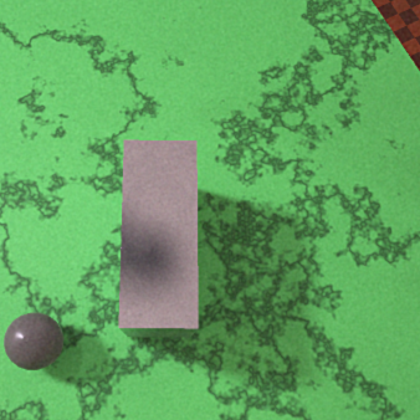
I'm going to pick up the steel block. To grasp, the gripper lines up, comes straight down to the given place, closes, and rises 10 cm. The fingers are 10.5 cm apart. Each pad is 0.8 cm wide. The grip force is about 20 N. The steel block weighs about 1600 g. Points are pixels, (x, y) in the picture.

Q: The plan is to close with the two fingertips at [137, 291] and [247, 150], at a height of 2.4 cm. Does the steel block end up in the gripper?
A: No.
